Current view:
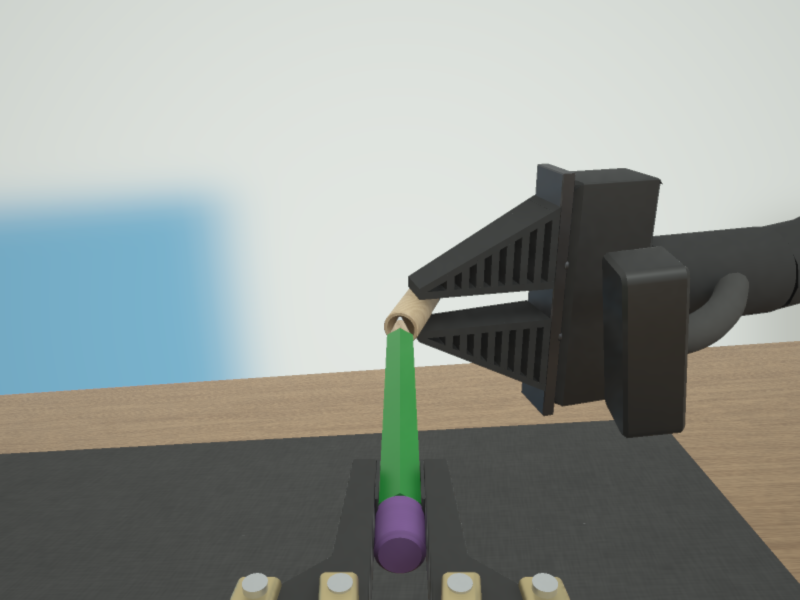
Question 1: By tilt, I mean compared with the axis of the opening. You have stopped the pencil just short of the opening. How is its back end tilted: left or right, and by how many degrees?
Right, 15.9°

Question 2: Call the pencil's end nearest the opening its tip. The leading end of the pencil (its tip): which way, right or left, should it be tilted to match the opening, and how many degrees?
Right, 15.9°

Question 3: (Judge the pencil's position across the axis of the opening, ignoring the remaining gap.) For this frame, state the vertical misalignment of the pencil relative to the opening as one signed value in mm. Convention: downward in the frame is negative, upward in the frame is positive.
+5.5 mm

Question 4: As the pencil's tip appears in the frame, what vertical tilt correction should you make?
Tip tilted up

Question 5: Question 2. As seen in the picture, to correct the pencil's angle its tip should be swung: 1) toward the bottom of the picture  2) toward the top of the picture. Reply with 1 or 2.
2

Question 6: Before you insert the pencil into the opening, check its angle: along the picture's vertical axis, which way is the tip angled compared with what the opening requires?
Down
